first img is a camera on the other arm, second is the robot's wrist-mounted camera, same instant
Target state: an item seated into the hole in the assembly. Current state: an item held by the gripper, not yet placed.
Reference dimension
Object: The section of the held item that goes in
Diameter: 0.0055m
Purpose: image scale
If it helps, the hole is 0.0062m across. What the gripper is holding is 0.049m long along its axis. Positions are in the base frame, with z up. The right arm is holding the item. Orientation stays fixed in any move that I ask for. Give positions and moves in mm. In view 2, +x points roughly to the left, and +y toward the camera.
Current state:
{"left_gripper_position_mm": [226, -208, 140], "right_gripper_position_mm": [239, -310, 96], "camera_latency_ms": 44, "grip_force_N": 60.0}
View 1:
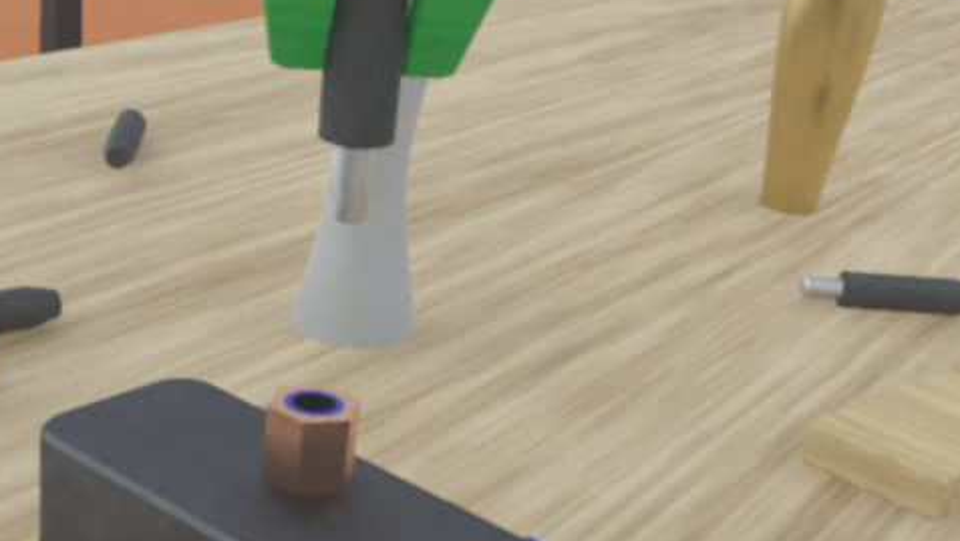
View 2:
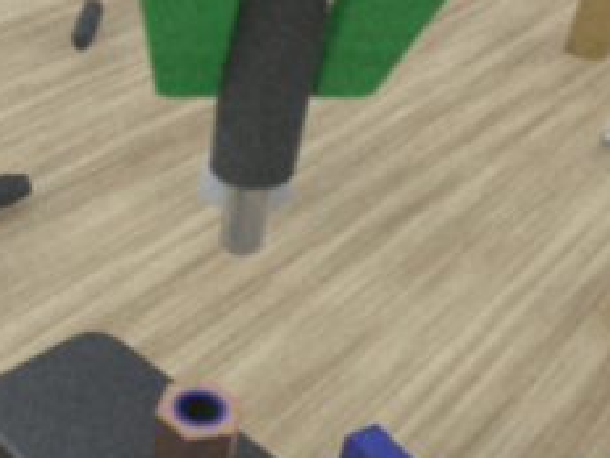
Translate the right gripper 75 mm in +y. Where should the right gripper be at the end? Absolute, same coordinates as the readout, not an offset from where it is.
[239, -235, 96]
